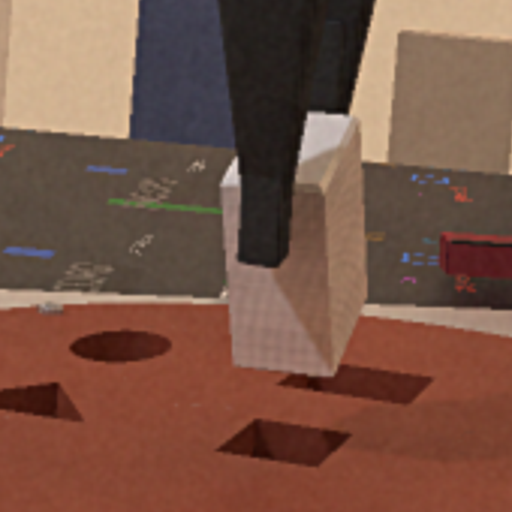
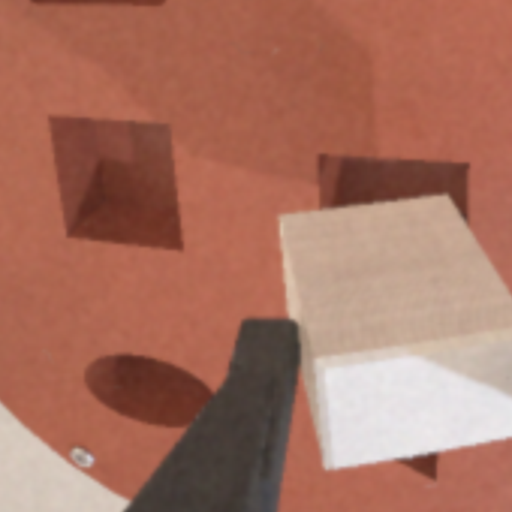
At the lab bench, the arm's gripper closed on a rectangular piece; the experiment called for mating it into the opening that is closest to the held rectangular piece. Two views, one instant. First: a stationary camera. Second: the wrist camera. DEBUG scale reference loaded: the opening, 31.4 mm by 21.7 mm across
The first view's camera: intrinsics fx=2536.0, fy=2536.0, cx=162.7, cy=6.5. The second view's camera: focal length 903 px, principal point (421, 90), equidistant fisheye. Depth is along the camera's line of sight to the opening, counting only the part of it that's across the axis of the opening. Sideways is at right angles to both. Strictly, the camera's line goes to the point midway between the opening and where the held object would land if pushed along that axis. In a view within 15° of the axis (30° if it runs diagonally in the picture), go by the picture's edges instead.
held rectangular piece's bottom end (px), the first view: (301, 334)
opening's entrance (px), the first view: (285, 442)
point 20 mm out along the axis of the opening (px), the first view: (293, 348)
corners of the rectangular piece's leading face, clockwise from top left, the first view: (275, 294), (360, 303), (329, 378), (240, 368)
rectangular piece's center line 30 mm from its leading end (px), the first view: (295, 210)
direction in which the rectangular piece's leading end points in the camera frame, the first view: [0.07, 0.90, 0.44]
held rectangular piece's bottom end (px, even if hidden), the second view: (365, 252)
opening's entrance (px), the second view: (392, 206)
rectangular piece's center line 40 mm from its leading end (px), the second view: (418, 383)
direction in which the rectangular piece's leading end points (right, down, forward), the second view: [-0.25, -0.33, 0.91]
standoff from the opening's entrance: 23 mm
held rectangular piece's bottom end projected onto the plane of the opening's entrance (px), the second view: (387, 200)
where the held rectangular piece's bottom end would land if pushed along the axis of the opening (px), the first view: (292, 442)

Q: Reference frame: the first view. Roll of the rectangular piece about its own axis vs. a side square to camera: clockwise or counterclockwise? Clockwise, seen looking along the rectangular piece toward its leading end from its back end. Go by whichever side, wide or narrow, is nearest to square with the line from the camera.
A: clockwise

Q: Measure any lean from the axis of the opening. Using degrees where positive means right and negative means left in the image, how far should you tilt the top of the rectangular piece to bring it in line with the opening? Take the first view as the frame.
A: 6.8°

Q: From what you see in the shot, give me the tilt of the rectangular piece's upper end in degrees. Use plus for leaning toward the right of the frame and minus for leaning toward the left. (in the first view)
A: -6.8°

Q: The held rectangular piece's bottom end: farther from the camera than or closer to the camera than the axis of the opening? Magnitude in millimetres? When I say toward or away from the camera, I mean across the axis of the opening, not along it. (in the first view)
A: farther, 1 mm

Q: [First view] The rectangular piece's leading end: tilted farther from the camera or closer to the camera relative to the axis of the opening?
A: farther

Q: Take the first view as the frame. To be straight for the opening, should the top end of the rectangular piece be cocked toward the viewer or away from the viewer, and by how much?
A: Away from the viewer, 21.7°

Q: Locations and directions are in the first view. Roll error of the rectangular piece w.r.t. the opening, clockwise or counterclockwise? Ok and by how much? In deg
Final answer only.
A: counterclockwise, 1.1°

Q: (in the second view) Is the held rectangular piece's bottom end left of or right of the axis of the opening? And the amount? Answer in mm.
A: left, 1 mm

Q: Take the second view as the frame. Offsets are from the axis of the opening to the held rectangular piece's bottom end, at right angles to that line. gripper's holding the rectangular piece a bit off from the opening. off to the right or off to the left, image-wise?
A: to the left
